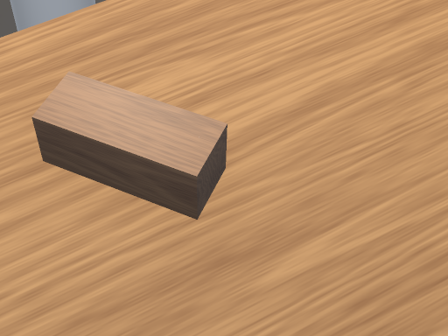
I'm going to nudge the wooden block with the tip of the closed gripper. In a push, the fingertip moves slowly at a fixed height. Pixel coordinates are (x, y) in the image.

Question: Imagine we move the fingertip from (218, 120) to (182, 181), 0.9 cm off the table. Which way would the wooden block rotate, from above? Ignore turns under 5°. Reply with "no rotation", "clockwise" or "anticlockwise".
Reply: clockwise
